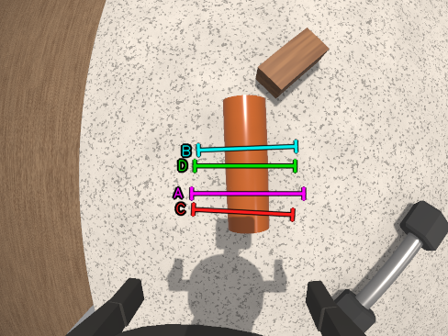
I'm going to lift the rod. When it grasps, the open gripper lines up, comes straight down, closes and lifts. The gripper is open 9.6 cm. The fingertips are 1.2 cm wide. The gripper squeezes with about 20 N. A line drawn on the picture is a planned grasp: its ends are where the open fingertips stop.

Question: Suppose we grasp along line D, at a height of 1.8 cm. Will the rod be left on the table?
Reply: No
